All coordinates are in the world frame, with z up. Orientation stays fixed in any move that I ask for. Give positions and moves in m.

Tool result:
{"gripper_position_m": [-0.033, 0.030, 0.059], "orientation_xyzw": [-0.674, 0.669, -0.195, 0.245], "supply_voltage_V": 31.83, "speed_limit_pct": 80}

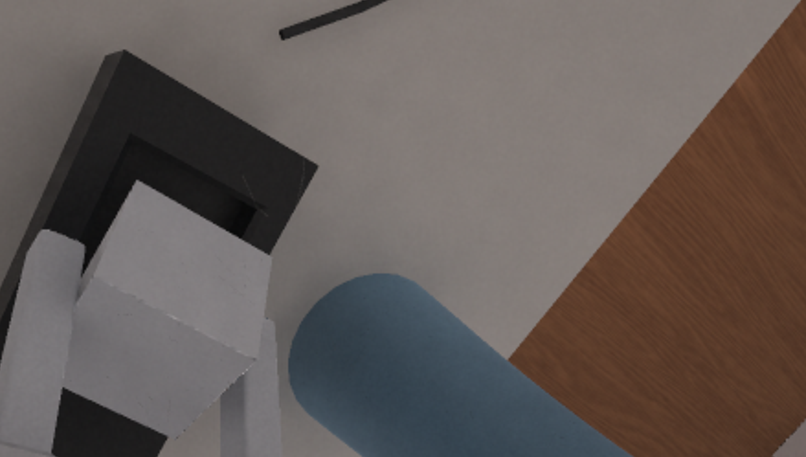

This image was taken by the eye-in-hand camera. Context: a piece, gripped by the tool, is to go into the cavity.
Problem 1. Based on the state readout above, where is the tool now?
[-0.033, 0.030, 0.059]
